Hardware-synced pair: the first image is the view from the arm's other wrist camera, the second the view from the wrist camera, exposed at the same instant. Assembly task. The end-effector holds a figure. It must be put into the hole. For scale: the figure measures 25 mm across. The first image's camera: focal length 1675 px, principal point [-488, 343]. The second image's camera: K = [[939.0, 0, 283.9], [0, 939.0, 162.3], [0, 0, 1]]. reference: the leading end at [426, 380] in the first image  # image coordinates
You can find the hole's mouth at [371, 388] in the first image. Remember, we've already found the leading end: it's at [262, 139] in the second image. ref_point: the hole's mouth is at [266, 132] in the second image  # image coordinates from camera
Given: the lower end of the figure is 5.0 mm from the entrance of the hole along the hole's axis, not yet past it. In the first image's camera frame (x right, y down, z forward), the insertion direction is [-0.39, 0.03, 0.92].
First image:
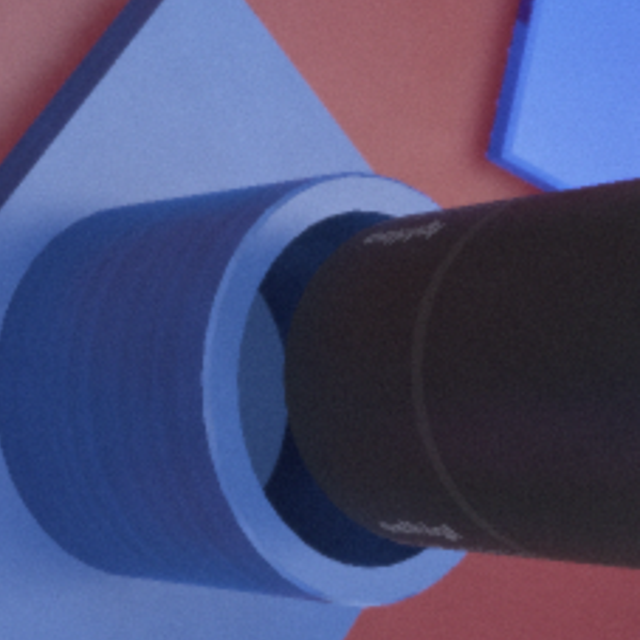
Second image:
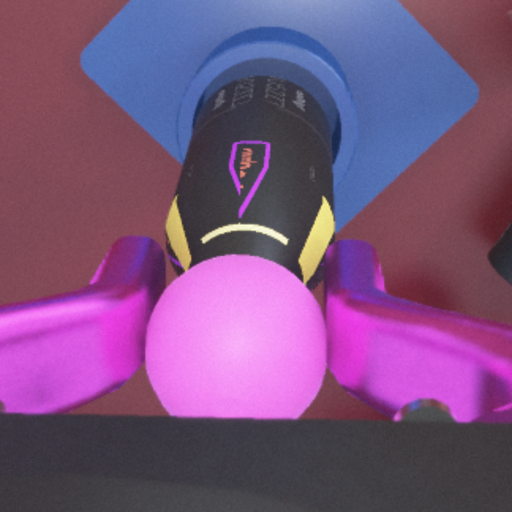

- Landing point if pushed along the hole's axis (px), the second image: [263, 133]
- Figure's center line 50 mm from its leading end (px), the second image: [243, 295]

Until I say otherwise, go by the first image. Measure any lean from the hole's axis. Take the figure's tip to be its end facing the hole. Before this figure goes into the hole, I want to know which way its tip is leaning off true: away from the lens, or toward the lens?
Away from the lens

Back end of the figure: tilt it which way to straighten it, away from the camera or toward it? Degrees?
Away from the camera, 11°

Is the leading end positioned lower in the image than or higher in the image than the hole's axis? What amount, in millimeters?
Higher, 0.6 mm
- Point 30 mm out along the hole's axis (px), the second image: [259, 174]
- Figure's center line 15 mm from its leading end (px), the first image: [592, 375]
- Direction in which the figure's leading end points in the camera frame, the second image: [0.03, -0.44, 0.90]

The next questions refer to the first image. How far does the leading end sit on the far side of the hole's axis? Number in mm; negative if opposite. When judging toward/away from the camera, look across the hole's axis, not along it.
-0.2

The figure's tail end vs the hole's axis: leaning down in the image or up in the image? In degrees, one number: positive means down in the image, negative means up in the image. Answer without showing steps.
-1
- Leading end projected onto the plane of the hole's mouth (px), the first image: [369, 381]

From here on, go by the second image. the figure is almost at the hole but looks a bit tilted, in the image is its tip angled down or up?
its tip is angled up.

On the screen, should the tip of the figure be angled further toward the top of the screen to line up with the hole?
No
